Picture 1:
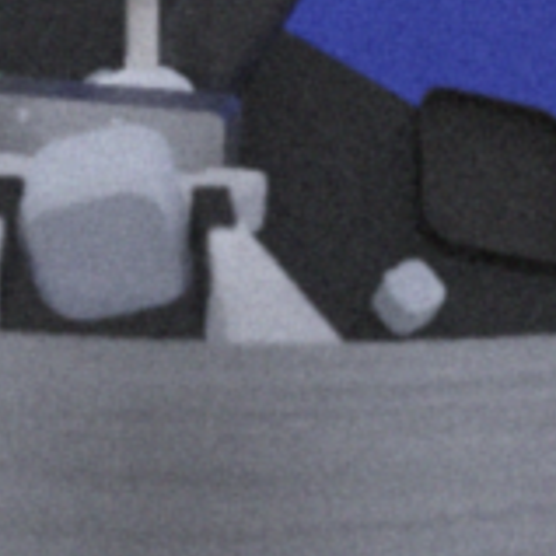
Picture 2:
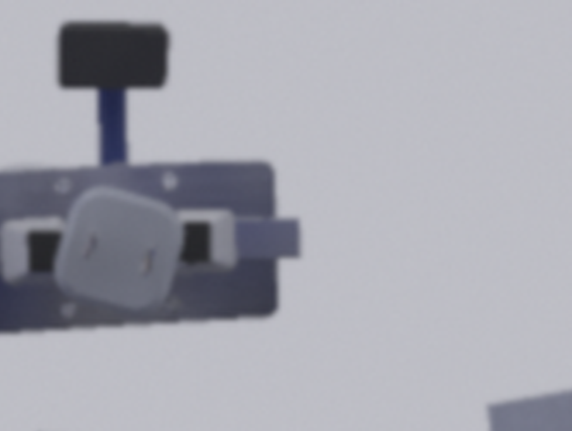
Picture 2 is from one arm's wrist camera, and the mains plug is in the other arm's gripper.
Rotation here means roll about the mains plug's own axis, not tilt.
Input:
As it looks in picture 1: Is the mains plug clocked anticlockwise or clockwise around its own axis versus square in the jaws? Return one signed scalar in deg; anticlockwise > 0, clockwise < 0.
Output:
19
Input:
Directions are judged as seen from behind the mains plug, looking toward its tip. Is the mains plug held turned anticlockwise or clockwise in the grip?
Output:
anticlockwise
